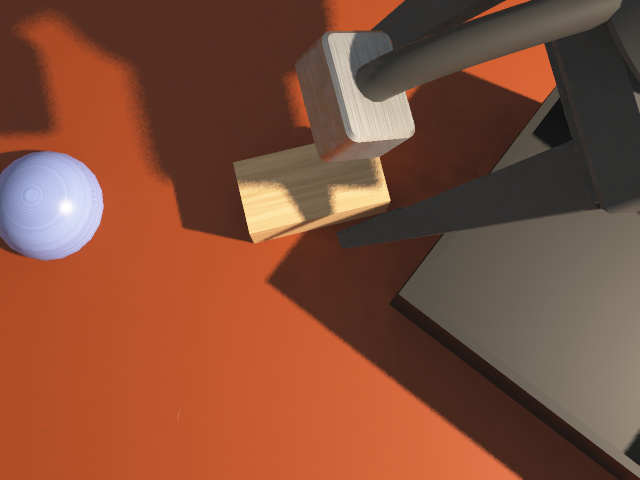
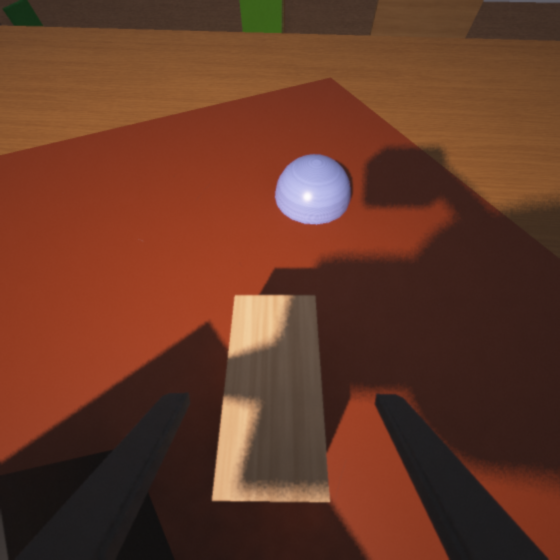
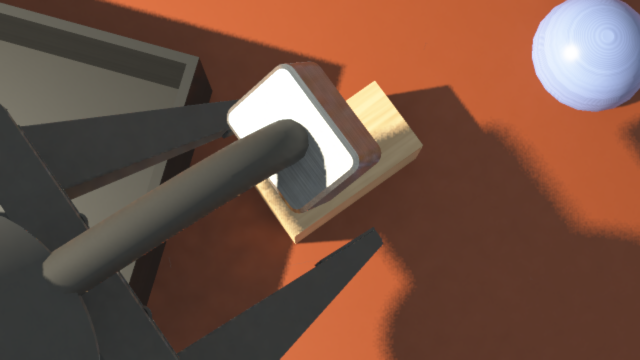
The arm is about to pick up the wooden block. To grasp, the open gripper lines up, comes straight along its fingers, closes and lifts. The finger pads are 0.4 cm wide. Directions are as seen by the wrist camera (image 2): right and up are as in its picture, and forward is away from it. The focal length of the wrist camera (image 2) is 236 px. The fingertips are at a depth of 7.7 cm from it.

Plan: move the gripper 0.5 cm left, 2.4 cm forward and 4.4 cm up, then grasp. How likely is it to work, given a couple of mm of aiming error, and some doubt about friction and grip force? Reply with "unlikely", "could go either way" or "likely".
unlikely
